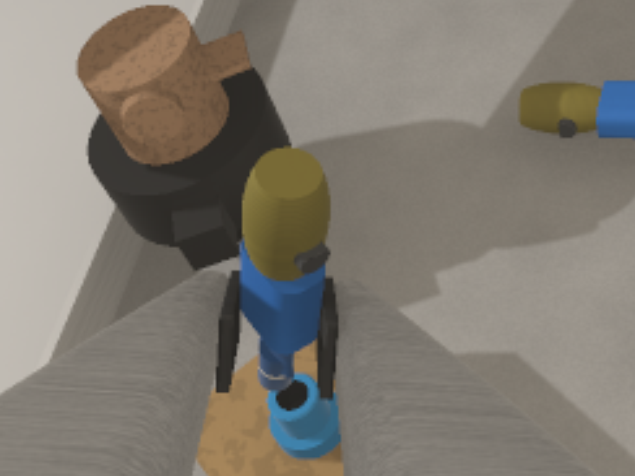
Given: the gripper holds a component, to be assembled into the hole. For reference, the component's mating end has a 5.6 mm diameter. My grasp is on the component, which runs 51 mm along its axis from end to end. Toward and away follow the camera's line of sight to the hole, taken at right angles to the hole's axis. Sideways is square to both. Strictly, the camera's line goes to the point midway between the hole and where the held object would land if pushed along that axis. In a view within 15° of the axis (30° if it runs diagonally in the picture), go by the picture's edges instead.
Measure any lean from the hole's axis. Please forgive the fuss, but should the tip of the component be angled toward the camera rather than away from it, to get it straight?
Yes
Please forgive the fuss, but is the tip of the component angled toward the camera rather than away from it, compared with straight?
No
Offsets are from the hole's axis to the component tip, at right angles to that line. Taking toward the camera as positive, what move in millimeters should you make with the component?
-1.5 mm
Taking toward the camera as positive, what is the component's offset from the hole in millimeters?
1.5 mm
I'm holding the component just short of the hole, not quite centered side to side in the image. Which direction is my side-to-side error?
Leftward.
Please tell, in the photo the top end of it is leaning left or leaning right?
right
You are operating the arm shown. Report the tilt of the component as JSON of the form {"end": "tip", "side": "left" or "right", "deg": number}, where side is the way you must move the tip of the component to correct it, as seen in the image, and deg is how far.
{"end": "tip", "side": "right", "deg": 17.5}
